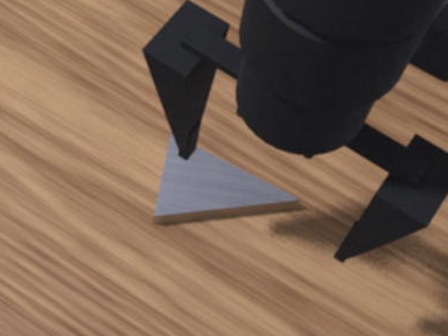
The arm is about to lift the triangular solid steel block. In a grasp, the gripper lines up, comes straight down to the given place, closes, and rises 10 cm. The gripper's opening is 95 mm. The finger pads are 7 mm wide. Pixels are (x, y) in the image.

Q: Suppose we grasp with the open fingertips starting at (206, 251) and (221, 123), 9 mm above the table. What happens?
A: It's held firmly, and lifts cleanly.
